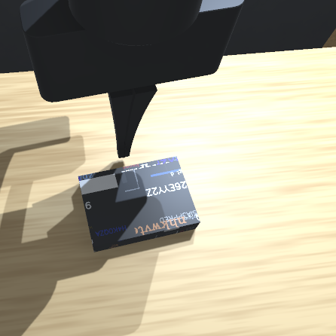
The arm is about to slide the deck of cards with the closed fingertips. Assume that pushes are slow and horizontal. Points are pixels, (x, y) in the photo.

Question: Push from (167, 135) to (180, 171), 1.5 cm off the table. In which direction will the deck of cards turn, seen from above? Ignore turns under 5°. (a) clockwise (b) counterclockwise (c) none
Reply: a

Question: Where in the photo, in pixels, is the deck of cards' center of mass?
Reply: (136, 202)

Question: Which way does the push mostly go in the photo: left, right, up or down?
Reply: down
